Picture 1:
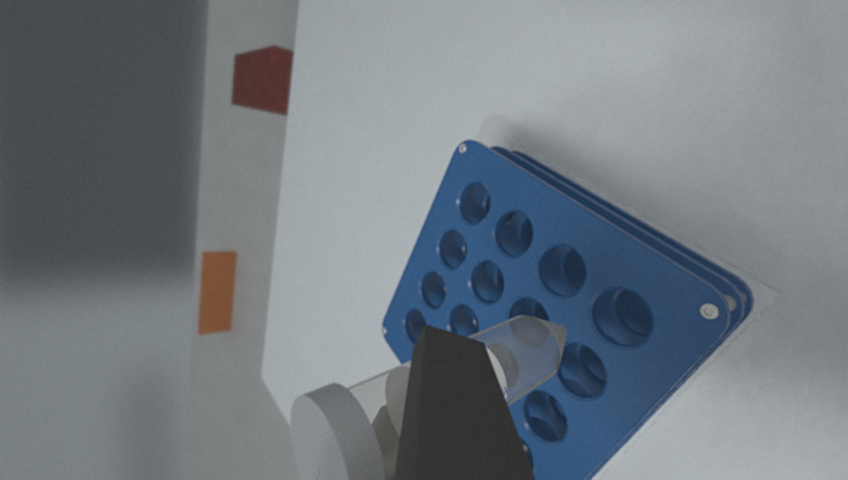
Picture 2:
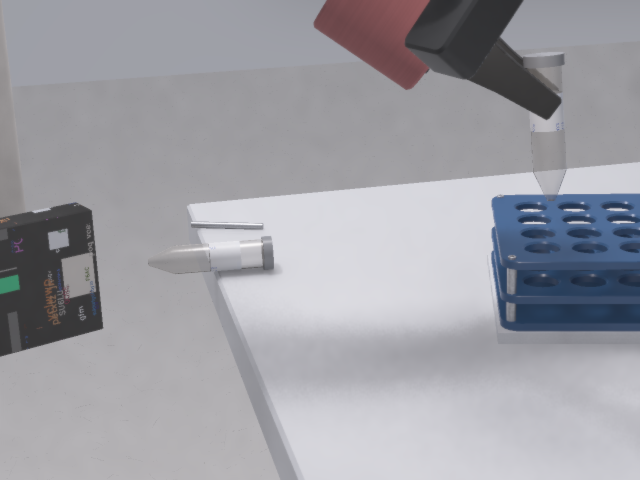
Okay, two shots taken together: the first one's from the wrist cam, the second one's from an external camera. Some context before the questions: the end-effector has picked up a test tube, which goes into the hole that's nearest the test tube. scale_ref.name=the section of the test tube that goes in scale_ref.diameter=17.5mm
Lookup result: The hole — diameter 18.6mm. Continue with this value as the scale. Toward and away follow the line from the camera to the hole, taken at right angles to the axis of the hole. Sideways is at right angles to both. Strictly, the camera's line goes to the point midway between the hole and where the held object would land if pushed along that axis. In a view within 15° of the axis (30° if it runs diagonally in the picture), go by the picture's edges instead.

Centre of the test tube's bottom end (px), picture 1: (559, 331)
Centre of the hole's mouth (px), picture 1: (618, 318)
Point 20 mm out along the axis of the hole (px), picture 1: (589, 327)
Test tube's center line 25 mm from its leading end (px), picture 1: (508, 359)
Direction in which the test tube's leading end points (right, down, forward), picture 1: [0.75, -0.11, 0.66]
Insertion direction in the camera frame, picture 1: [0.76, -0.01, 0.65]
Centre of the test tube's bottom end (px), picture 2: (551, 200)
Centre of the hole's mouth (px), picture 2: (542, 247)
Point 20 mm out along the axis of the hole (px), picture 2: (542, 211)
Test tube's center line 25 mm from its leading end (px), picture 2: (548, 153)
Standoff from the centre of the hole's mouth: 24.4 mm
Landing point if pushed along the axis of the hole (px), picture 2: (550, 244)
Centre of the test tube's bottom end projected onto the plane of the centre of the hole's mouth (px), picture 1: (597, 319)
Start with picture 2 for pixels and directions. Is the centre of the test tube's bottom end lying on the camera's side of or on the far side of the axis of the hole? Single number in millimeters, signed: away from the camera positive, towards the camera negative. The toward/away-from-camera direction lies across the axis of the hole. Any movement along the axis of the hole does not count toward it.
+5.5
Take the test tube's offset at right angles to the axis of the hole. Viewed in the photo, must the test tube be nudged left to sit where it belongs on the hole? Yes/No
Yes
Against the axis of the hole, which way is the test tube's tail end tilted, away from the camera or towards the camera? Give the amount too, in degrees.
4° away
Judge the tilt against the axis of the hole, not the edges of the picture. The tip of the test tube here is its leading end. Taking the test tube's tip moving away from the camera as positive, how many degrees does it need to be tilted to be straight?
4°
